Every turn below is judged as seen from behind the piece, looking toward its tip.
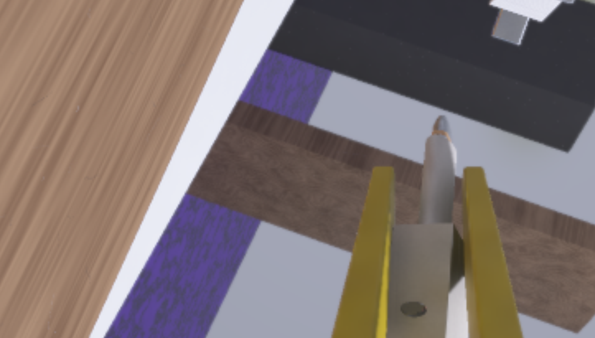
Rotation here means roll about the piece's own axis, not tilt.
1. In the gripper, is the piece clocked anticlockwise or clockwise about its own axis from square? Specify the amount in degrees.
Anticlockwise, 14.5°
